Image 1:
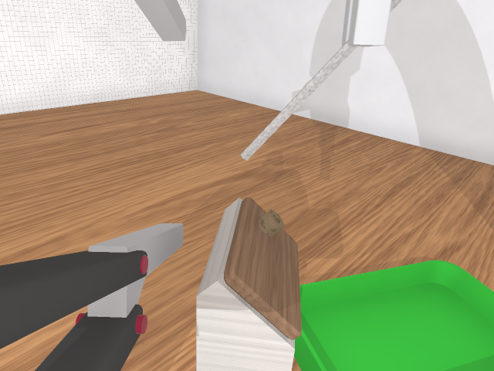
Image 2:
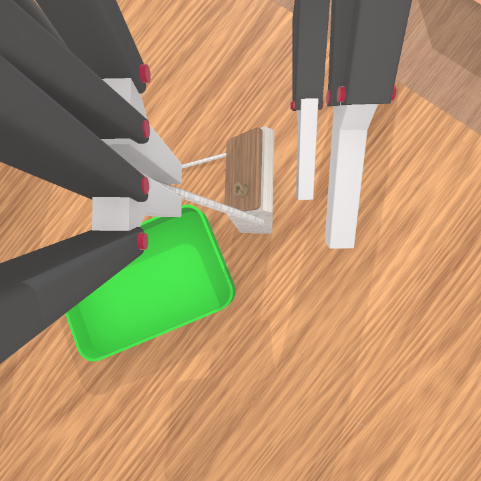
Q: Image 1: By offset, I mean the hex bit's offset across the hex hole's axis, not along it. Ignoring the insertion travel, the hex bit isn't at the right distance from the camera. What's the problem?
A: It's too far from the camera.

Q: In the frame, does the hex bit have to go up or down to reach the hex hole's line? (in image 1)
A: It has to go down in the frame.

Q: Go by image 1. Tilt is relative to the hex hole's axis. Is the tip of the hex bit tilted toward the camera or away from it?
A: away

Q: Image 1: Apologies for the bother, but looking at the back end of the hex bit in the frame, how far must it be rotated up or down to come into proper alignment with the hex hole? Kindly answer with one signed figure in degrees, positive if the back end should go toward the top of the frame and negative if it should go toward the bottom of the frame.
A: -3.9°

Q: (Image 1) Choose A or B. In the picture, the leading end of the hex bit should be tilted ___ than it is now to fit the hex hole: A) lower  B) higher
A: B

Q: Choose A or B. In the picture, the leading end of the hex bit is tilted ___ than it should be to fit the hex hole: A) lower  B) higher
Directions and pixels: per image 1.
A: A
